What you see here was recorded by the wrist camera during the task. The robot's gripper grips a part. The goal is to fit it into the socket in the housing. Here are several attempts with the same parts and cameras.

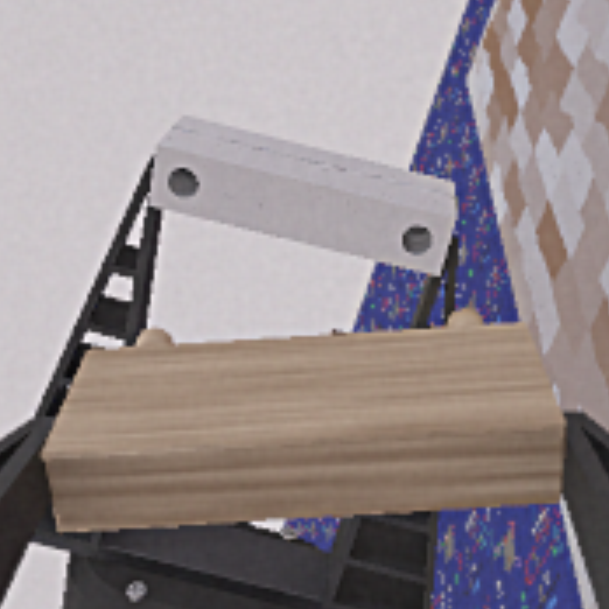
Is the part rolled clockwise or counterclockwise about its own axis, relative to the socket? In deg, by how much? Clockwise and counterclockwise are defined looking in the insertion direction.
counterclockwise, 16°

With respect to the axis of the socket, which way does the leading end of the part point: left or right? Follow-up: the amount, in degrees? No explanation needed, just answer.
left, 5°

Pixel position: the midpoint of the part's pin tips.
(310, 332)

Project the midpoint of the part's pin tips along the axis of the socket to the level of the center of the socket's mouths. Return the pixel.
(336, 221)

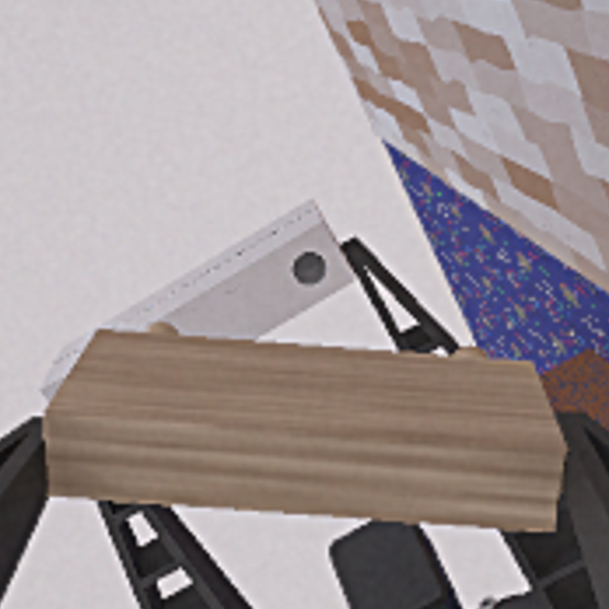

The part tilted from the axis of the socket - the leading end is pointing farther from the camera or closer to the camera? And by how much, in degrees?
closer, 4°

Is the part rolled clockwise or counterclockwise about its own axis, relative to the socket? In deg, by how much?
clockwise, 34°

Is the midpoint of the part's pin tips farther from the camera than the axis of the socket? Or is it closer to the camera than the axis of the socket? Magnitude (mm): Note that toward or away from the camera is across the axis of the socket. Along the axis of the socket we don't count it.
closer, 5.7 mm

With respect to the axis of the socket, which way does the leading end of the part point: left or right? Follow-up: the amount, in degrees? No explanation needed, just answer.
right, 6°

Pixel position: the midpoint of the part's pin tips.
(316, 349)

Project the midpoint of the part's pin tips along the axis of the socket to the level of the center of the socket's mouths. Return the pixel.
(304, 298)

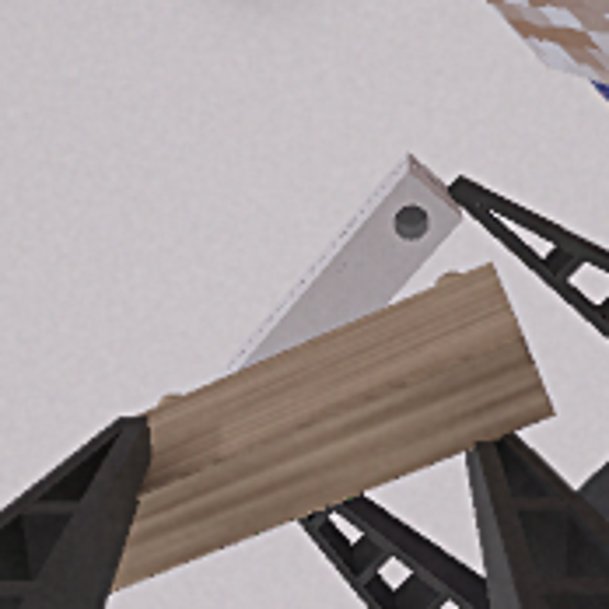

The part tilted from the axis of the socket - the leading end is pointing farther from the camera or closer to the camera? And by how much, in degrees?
closer, 3°

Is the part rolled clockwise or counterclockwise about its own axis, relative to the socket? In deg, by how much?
clockwise, 25°

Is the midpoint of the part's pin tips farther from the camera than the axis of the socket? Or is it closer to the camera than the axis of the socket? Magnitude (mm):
closer, 3.0 mm

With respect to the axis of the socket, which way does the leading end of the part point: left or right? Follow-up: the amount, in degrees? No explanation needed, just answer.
left, 3°

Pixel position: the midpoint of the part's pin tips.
(310, 349)

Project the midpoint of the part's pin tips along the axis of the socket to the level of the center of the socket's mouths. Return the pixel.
(322, 306)

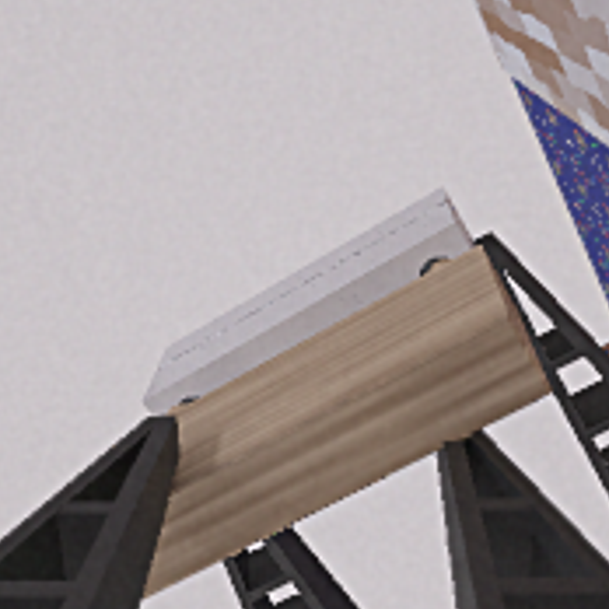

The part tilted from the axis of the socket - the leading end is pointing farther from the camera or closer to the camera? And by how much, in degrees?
0°

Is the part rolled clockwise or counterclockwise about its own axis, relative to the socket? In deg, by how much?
clockwise, 1°

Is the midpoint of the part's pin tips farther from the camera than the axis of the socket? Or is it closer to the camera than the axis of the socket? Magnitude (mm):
closer, 3.2 mm

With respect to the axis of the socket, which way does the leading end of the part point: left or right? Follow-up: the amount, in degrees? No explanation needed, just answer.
0°

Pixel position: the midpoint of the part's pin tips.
(311, 349)

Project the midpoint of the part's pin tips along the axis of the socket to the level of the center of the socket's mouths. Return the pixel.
(313, 327)

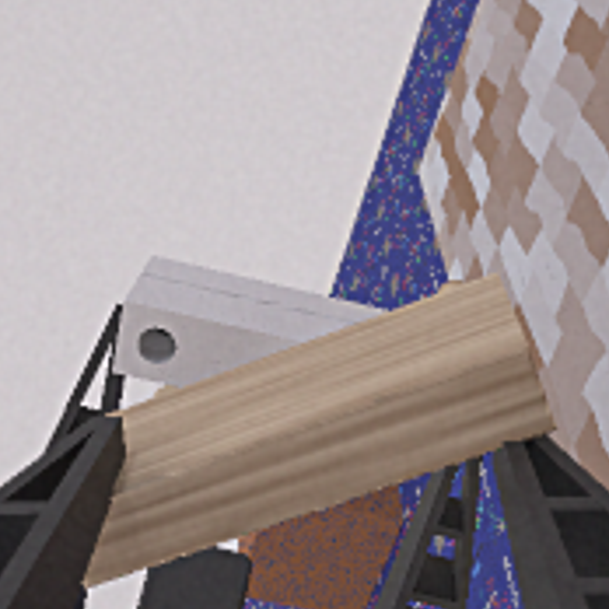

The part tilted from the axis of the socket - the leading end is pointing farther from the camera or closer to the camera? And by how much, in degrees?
0°

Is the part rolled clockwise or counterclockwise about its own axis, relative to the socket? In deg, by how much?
counterclockwise, 35°

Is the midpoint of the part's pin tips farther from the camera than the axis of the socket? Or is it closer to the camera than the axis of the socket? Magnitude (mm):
closer, 6.8 mm

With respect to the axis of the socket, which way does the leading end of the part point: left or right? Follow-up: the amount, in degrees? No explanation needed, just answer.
0°

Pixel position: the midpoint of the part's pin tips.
(309, 349)

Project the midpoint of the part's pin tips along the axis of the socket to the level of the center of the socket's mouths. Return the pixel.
(310, 338)

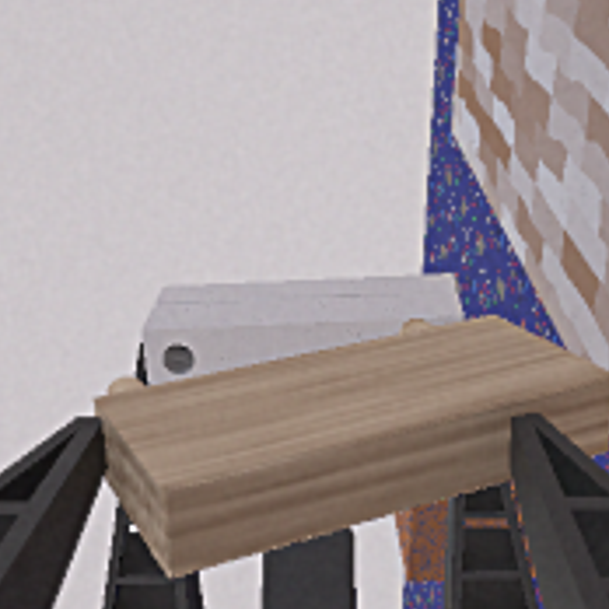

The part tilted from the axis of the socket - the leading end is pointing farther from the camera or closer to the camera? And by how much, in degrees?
farther, 7°

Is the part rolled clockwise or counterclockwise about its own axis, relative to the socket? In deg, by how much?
clockwise, 2°

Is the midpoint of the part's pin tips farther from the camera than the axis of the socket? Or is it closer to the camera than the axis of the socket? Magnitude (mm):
closer, 12.7 mm

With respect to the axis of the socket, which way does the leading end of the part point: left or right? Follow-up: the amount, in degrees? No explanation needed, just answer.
left, 27°

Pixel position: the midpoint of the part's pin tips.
(276, 361)

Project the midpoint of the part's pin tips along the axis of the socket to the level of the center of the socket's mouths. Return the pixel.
(290, 285)

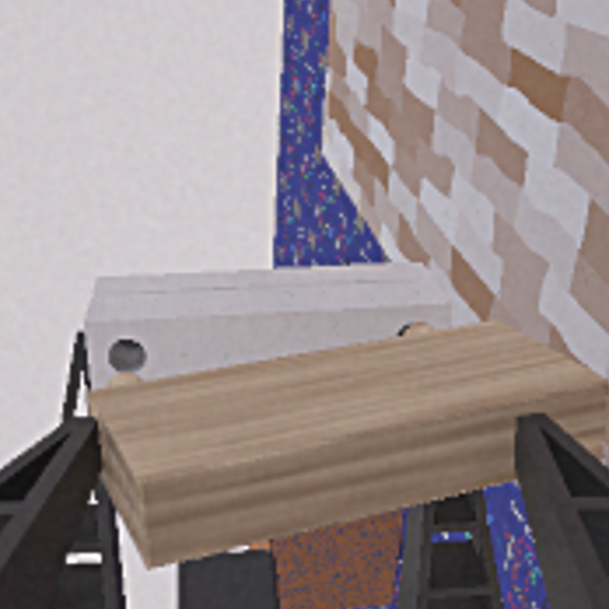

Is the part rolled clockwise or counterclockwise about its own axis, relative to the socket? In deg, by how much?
0°

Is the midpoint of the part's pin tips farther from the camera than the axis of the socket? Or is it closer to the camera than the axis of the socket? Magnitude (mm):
closer, 2.9 mm

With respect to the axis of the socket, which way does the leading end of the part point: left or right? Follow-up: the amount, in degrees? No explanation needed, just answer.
left, 16°

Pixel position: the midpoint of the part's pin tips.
(278, 361)

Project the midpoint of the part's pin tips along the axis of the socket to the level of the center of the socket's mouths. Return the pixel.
(272, 331)
